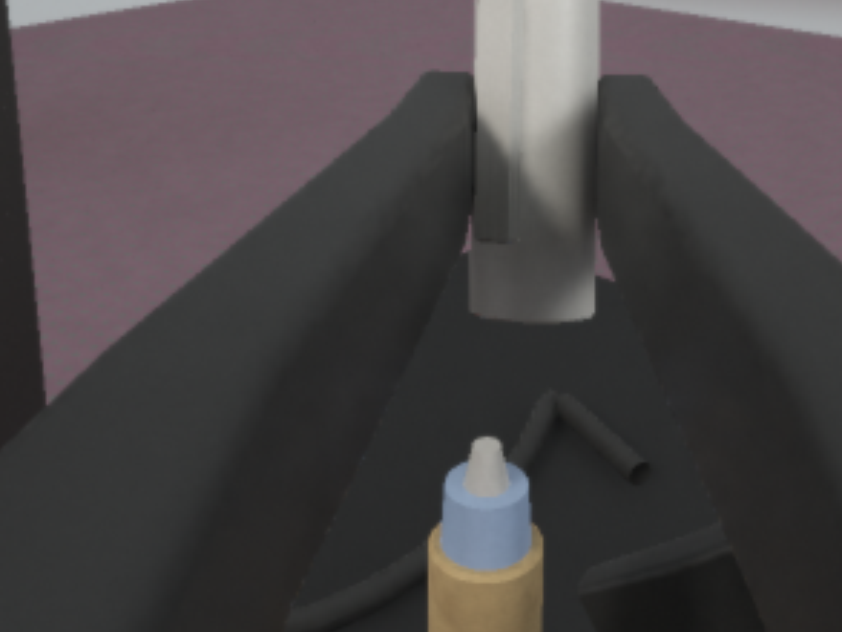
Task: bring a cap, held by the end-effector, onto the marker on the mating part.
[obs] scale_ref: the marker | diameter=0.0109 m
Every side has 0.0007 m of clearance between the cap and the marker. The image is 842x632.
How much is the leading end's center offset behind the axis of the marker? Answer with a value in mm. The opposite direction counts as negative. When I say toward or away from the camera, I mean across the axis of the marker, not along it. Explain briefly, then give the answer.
Leading end at x=531, y=312, marker at x=486, y=445
Gap along the axis ≈ 13.1 mm
Pushed straight on, it lands at x=529, y=409
Its miss has a component of 36.0 px away from the viewer
Scale that way ≈ 4.64 px/mm
Offset = 36.0 / 4.64 = 7.8 mm
=> 7.8
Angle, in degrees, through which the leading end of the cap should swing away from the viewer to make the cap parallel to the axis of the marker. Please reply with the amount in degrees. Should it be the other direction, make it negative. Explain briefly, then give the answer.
If it were straight, the cap would be seen about 63° from end-on
It's seen about 81° from end-on
Its top leans 81 - 63 = 18° away from the viewer, so its leading end points toward the viewer
=> 18
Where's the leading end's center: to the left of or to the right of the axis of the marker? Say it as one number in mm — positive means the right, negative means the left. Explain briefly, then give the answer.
Leading end at x=531, y=312, marker at x=486, y=445
Gap along the axis ≈ 13.1 mm
Pushed straight on, it lands at x=529, y=409
Its miss has a component of 42.6 px to the right
Scale that way ≈ 8.34 px/mm
Offset = 42.6 / 8.34 = 5.1 mm
=> 5.1
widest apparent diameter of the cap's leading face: 125 px
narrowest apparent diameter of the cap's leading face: 20 px
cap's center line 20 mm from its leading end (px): x=535, y=146
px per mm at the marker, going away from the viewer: 4.9
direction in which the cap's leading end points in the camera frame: [-0.02, 1.00, -0.06]
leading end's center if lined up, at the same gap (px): x=487, y=343
